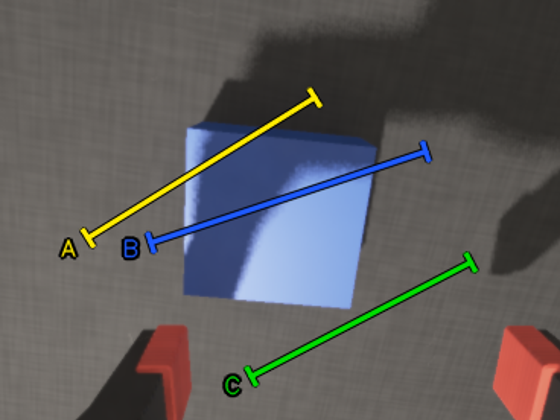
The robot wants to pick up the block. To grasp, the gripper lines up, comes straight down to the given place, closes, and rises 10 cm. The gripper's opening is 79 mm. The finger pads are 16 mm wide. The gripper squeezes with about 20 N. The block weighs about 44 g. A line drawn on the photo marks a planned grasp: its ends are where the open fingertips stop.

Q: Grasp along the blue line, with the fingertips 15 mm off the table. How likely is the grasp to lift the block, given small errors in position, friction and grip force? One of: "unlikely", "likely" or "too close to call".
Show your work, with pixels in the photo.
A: Open fingertips: [150, 242] and [425, 151]
Way in: clear.
The fingers overlap it by 9 mm from their tips.
Width at the pads: 56 mm
Once gripped, the pads press on it about 10° from head-on.
Weight: about 44 g
Center of mass: [275, 213], 5 mm horizontally from the middle of where it's gripped
The pads can hold that.
Answer: likely
